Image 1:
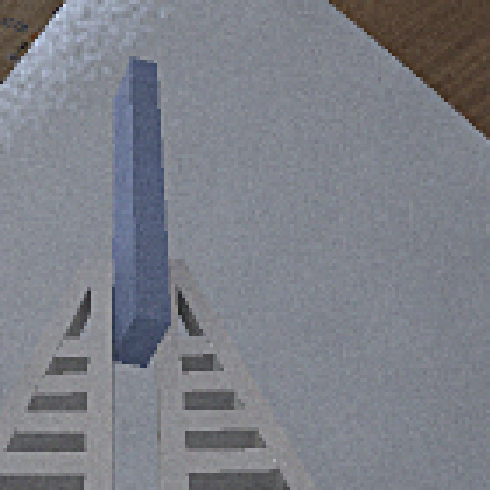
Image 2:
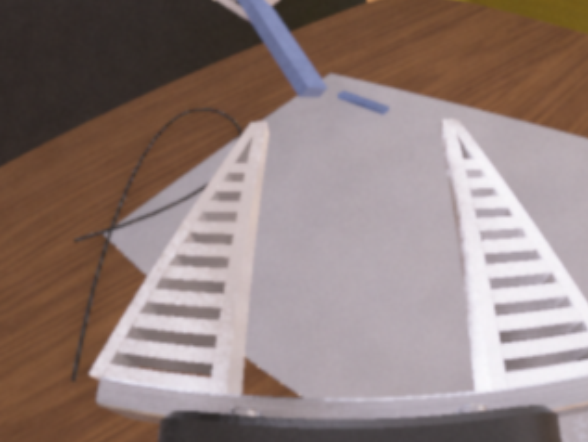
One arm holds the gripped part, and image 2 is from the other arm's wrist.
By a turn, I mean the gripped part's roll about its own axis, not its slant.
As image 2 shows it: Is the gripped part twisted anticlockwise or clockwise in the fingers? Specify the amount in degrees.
19 deg anticlockwise

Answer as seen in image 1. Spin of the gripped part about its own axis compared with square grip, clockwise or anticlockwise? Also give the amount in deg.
19 deg clockwise

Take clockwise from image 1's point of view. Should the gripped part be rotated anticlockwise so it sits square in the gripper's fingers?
yes

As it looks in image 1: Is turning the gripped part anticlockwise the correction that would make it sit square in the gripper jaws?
yes
